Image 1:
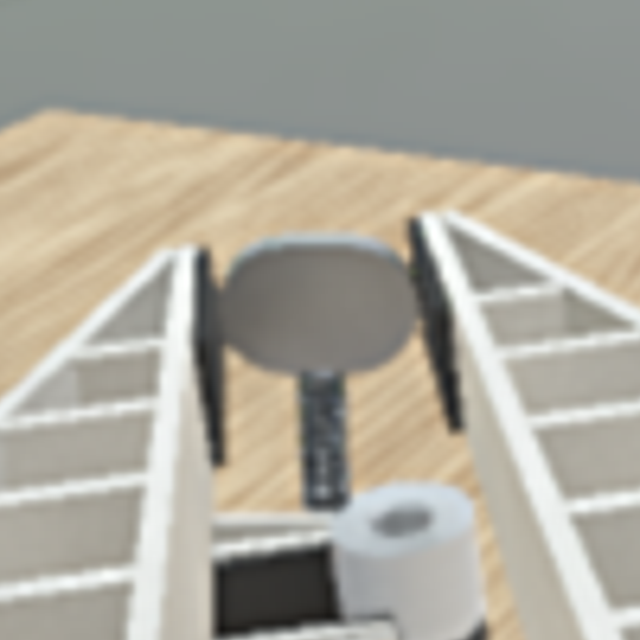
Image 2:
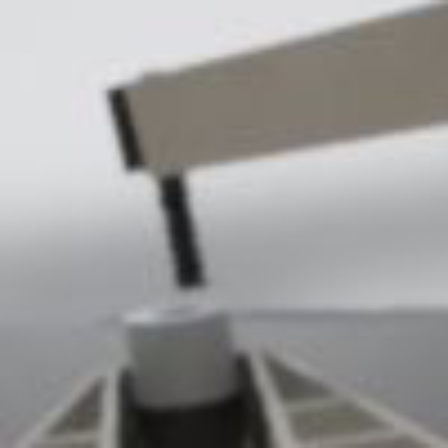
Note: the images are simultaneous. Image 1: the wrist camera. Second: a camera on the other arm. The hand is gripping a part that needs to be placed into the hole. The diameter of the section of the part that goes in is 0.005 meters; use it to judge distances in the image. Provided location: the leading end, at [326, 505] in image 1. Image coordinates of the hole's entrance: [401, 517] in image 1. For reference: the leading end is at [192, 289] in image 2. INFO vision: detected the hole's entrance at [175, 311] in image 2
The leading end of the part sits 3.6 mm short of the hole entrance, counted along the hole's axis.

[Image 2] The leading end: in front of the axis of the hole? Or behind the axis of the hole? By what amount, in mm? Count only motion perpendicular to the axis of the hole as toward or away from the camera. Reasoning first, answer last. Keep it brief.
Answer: Image 2: leading end at [192, 289], hole at [175, 311]
Image 1: leading end at [326, 505], hole at [401, 517]
Let g be the gap along the axis, d the offset away from image 2's camera, and s the offset to the right in image 2
s ≈ 2.5 mm
In image 2 it looks 2.5 mm out along the axis: 0.99 g + 0.15 d = 2.5
In image 1 it looks -6.9 mm across the axis (right is positive): 0.99 d - 0.12 s = -6.9
Solving: g = 3.5 mm, d = -6.7 mm
So: In front, 6.7 mm
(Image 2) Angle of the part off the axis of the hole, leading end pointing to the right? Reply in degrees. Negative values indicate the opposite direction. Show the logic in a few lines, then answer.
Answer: Leading end at [192, 289]
20 mm back along its center line: [161, 129]
If it were straight, that would be at [169, 128]
The difference has a component of 8.0 px to the left
At about 8.13 px/mm, that's 8.0 / 8.13 = 1.0 mm
Its rear end leans asin(1.0 / 20) = 3° that way, so its leading end points to the right
So: 3
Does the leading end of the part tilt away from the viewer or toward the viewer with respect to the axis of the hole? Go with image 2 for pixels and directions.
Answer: Toward
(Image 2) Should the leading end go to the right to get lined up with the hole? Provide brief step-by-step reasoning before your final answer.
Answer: Leading end at [192, 289], hole at [175, 311]
Gap along the axis ≈ 3.6 mm
Pushed straight in, it lands at [196, 316]
Its miss has a component of 19.7 px to the right
Scale that way ≈ 7.75 px/mm
Offset = 19.7 / 7.75 = 2.5 mm
So: No
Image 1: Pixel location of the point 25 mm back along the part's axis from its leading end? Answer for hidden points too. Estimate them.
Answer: [316, 259]
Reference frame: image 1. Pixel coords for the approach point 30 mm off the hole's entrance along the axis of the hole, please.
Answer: [360, 233]
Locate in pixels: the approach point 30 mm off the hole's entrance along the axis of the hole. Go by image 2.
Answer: [140, 77]
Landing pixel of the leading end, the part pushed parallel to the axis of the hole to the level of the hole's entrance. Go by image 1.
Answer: [331, 537]
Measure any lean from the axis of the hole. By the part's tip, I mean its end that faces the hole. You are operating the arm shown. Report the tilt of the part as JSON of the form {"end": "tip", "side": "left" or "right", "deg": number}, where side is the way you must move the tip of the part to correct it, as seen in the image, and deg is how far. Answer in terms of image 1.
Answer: {"end": "tip", "side": "right", "deg": 6}
